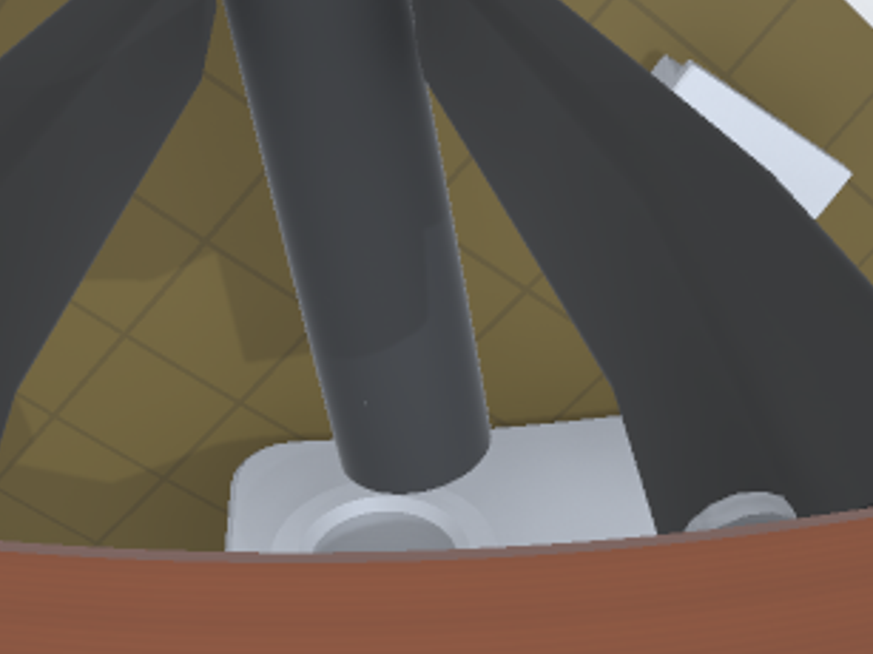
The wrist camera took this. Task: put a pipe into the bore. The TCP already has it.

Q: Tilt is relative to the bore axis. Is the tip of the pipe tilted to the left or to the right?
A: The tip is tilted to the right.
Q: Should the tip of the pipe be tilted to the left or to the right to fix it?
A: The tip should be tilted to the left.
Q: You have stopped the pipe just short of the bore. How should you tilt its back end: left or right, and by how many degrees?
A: Right, 9°
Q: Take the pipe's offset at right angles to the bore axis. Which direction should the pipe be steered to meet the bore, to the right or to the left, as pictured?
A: It should be steered to the left.
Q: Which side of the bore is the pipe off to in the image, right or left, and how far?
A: Right, 5.6 mm
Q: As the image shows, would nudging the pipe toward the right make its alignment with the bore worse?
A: Yes
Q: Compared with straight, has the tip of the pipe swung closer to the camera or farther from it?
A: closer
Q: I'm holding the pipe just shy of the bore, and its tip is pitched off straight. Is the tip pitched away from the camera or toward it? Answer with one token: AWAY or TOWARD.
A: TOWARD
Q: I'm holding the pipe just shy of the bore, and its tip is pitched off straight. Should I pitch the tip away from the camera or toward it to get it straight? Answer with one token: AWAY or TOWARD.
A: AWAY
